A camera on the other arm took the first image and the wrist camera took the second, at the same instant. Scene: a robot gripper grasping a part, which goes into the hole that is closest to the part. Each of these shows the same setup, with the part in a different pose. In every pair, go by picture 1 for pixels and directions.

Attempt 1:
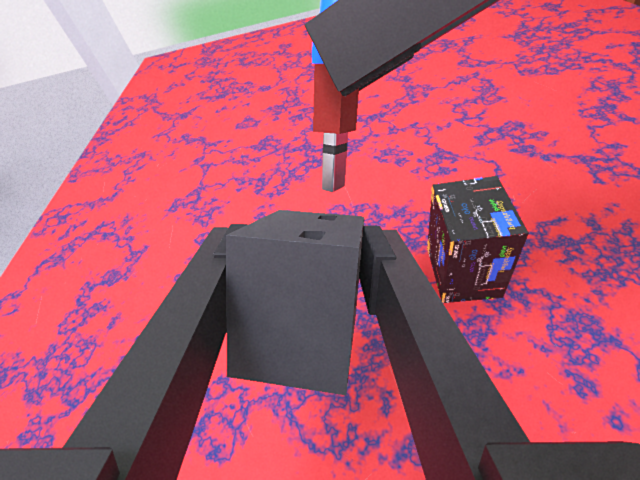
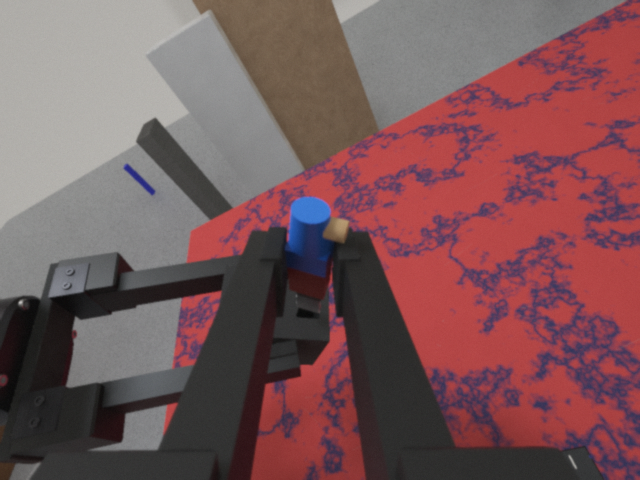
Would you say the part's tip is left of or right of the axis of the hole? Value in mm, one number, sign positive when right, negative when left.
+1.3

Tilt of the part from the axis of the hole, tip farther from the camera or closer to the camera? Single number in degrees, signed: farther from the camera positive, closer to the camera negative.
+10

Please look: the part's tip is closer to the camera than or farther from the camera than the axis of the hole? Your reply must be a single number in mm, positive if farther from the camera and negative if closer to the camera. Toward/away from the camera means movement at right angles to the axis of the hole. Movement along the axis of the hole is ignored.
-1.5
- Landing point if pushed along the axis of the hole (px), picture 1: (330, 218)

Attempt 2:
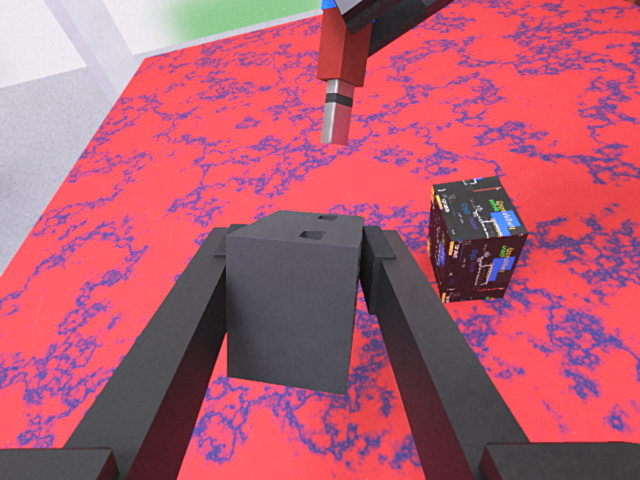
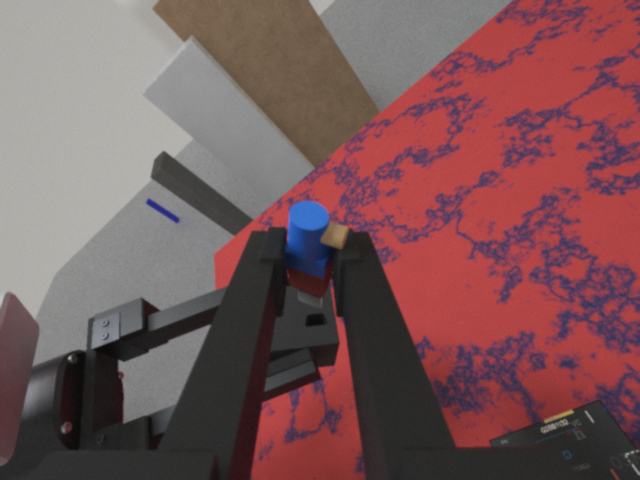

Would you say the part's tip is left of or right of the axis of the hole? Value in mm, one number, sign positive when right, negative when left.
+0.3

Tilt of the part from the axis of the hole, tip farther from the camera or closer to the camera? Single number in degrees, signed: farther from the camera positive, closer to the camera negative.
+2

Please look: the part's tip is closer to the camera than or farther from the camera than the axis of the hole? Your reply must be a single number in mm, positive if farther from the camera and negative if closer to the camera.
-2.6
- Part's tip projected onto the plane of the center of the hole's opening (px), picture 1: (328, 218)

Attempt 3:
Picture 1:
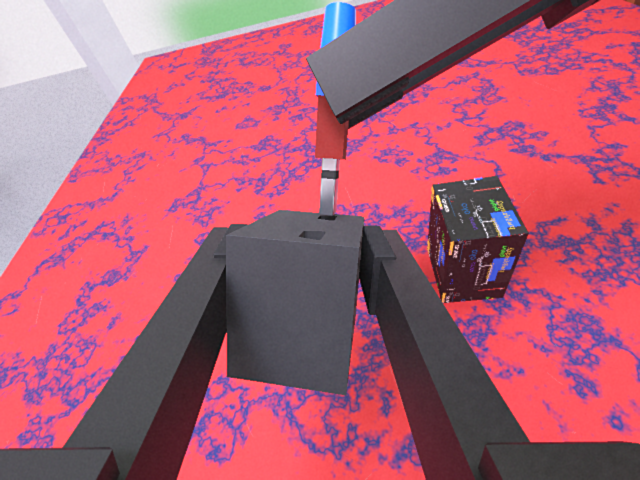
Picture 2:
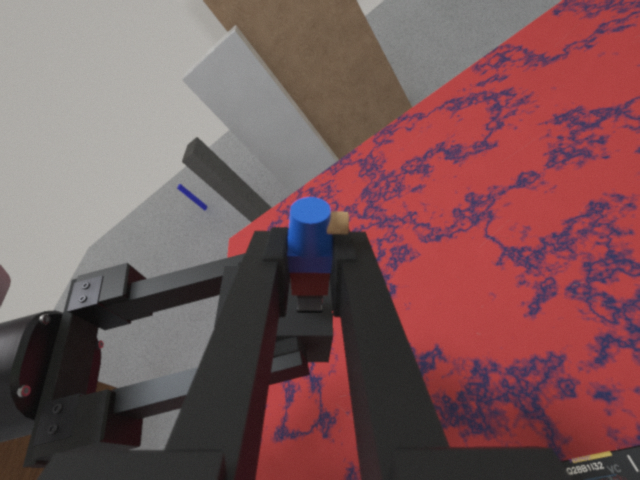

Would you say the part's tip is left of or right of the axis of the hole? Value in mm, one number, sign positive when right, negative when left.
0.0

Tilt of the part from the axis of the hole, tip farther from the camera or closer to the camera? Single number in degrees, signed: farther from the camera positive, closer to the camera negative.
0

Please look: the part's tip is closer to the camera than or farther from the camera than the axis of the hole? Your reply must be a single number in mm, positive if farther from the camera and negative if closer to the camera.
0.0
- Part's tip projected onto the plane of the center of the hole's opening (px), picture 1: (327, 217)

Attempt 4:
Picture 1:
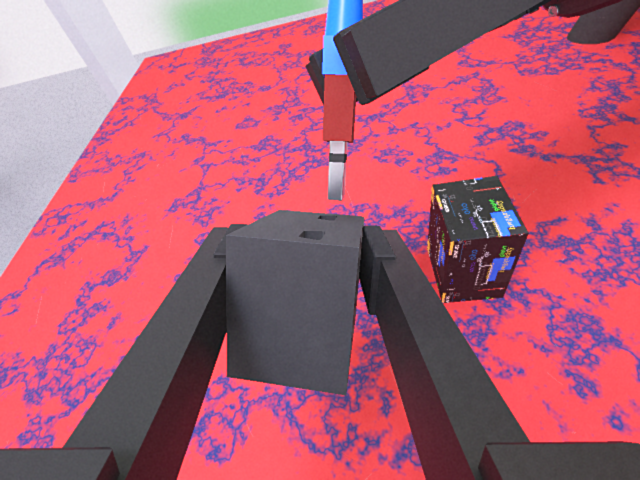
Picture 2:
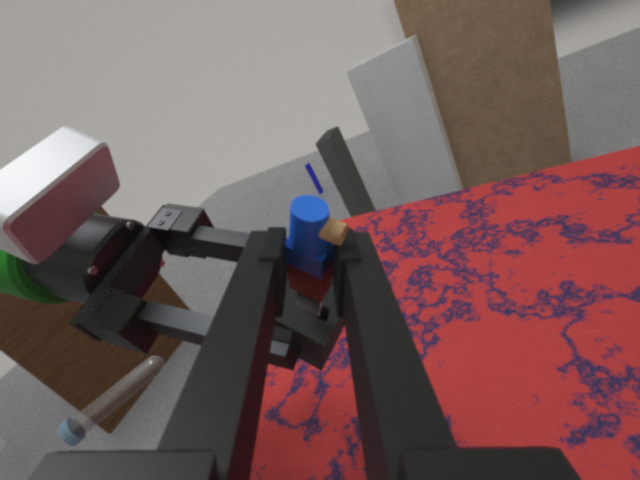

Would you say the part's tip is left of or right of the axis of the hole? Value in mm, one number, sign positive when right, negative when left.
+2.7

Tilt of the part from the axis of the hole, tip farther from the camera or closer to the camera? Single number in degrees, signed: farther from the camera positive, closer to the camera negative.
+1

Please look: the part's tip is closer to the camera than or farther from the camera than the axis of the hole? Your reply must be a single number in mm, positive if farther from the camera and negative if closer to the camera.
-2.8
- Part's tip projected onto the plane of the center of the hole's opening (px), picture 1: (334, 219)
